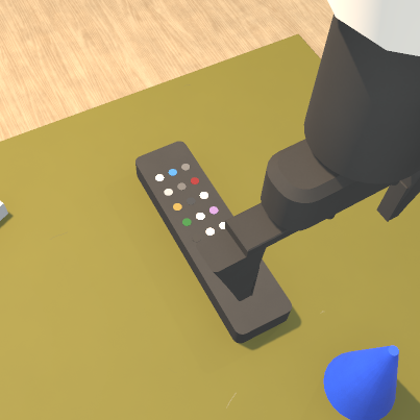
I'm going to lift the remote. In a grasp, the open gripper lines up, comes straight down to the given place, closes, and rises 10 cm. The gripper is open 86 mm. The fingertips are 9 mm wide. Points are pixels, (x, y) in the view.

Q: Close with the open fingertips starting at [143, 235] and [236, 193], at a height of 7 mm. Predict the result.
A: It's held firmly, and lifts cleanly.
